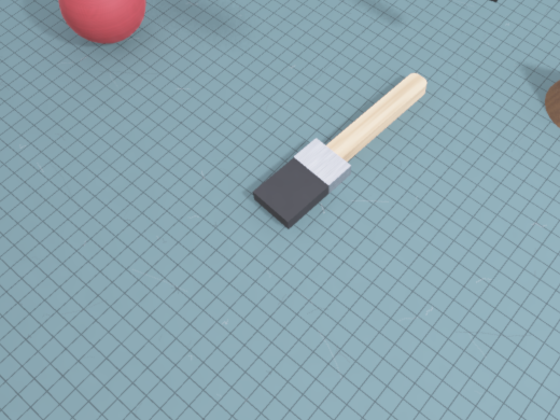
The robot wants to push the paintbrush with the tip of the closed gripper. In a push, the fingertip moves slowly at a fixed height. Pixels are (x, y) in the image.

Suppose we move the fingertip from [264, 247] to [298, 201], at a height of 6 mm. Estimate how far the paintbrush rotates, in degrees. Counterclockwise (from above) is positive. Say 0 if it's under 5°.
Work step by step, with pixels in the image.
In the image, it goes mostly up.
The center of mass is at [337, 153].
The push's line passes through the center of mass.
Pushing up, through the center of mass, slides it with almost no turn.
Answer: 0
